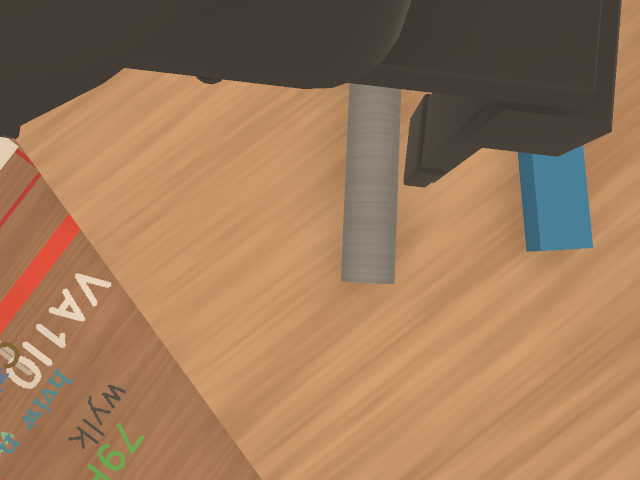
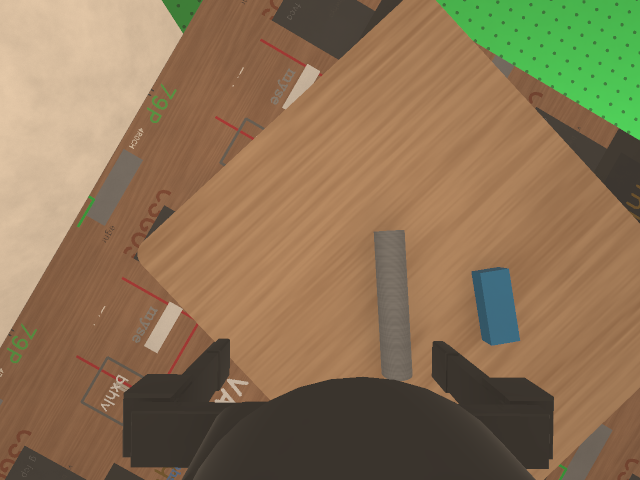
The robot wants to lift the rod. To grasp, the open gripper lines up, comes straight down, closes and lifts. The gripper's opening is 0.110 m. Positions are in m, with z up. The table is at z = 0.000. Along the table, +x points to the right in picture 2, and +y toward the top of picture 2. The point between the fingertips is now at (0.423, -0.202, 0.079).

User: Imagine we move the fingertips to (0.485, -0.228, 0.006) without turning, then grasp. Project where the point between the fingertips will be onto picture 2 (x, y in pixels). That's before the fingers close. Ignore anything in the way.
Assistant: (402, 351)

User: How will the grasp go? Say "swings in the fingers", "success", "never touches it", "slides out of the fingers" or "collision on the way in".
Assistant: success

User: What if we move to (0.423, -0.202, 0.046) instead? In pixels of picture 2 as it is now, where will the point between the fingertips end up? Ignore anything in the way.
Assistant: (328, 336)

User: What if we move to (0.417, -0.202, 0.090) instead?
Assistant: (320, 367)
